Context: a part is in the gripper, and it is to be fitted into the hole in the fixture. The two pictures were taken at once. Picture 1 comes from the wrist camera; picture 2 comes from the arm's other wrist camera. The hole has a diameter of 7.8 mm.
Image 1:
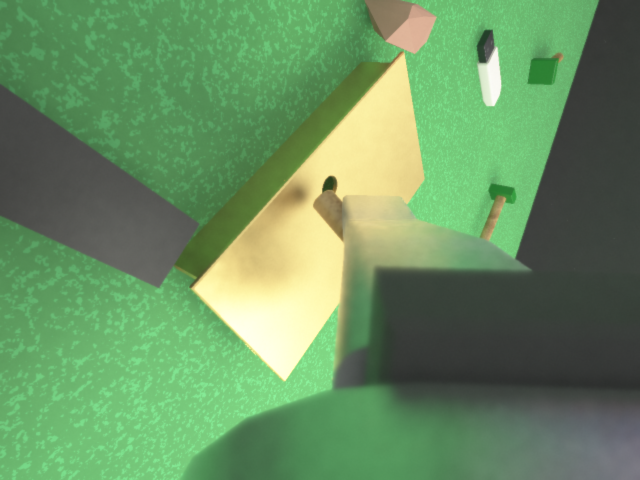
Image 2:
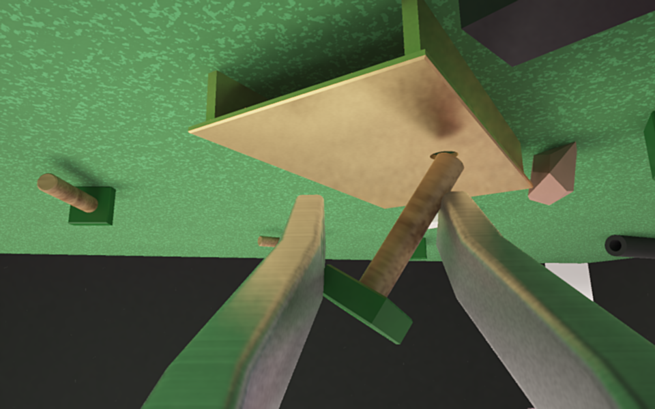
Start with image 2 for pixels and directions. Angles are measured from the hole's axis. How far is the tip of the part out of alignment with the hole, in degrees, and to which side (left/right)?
32 degrees, right

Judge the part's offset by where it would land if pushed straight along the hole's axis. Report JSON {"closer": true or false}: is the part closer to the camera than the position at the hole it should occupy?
{"closer": true}

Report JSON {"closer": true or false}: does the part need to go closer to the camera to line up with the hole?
{"closer": false}

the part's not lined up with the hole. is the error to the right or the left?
to the right
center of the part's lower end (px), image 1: [322, 198]
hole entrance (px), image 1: [329, 187]
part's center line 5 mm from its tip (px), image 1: [332, 210]
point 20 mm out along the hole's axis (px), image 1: [384, 201]
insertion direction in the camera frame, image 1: [-0.76, -0.28, 0.58]
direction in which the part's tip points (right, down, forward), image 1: [-0.61, -0.74, 0.27]
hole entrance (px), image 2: [444, 155]
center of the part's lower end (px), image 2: [451, 160]
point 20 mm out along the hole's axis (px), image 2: [449, 226]
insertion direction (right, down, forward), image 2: [-0.01, -0.97, 0.23]
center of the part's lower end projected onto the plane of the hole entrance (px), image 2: [450, 144]
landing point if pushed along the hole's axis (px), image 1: [310, 195]

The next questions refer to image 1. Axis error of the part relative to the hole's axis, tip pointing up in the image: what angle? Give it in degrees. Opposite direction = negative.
31

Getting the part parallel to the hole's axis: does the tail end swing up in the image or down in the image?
up
